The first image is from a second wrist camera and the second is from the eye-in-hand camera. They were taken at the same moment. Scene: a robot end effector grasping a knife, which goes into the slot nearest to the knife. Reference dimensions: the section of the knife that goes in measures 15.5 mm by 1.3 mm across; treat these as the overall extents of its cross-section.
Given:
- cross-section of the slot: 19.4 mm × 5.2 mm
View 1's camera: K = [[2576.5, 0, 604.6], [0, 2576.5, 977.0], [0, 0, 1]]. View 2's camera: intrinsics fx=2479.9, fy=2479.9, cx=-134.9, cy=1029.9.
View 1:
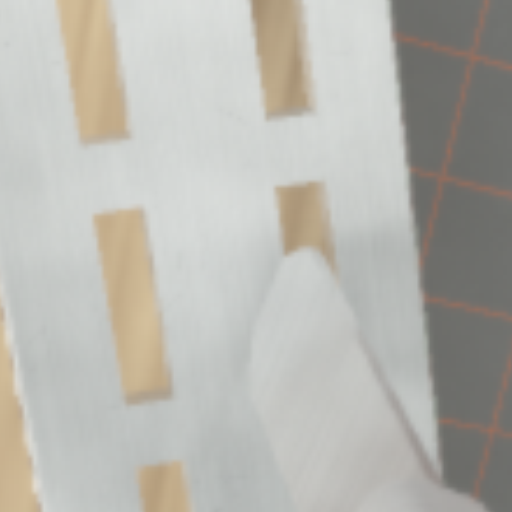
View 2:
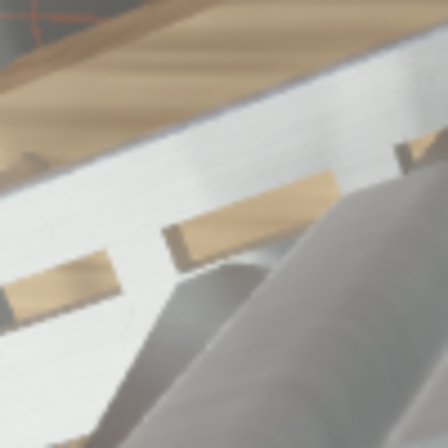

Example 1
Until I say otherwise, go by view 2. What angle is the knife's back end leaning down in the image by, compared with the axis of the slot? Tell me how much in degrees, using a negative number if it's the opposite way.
+1
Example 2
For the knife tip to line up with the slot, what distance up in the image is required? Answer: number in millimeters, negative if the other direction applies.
+4.0
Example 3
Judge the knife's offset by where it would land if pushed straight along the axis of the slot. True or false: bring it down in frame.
False
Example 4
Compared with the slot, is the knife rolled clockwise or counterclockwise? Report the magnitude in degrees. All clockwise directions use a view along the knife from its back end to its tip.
clockwise, 30°
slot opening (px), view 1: (313, 280)
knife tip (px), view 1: (271, 293)
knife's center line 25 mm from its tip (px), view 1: (311, 381)
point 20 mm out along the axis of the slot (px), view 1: (358, 325)
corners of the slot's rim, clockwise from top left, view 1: (275, 187), (325, 179), (349, 369), (300, 377)
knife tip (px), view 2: (268, 270)
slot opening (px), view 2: (252, 223)
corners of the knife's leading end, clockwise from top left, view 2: (230, 261), (307, 273), (306, 279), (229, 267)
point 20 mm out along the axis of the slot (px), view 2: (187, 293)
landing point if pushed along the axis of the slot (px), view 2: (272, 265)
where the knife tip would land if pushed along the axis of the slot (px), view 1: (268, 290)
